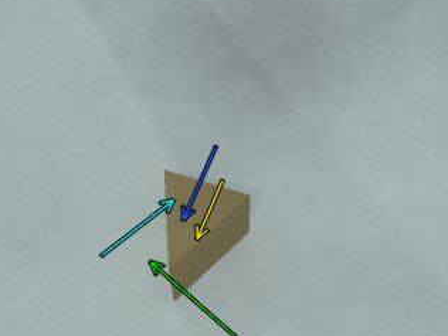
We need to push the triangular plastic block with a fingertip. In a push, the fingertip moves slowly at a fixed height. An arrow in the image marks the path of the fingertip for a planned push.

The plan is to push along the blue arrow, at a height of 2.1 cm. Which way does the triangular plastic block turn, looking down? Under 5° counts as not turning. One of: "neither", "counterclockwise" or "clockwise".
counterclockwise

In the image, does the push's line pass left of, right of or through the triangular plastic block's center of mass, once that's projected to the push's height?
Left of it

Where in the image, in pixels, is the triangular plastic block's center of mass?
[196, 228]

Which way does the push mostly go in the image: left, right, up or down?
down

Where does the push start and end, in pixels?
From [215, 146] to [183, 219]
